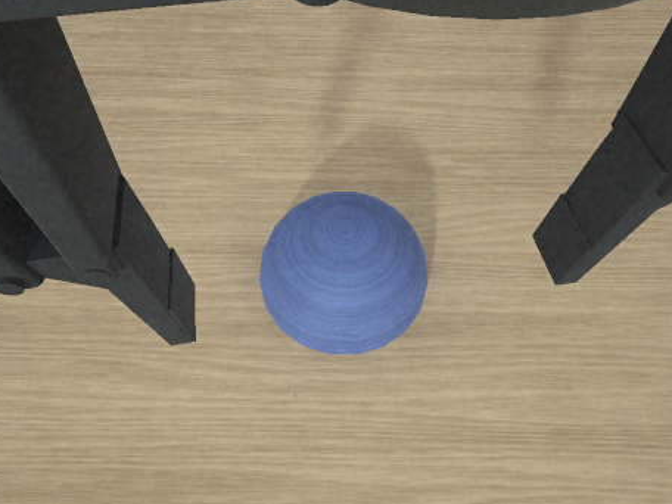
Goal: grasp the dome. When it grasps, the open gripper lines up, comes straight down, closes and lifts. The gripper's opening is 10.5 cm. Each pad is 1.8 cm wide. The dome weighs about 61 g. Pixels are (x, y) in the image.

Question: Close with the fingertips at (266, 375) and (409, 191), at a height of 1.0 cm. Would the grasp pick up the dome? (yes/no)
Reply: yes
